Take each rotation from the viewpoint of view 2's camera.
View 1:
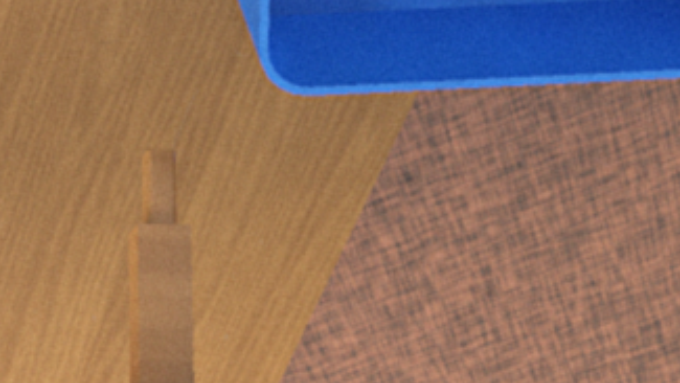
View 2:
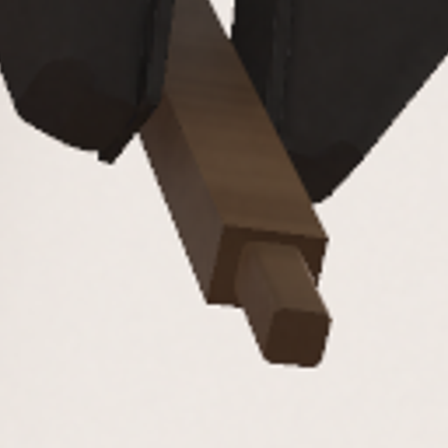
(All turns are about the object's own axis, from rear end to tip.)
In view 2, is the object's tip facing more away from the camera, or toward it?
Toward

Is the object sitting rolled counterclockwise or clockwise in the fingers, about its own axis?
Counterclockwise

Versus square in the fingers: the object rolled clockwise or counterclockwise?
Counterclockwise
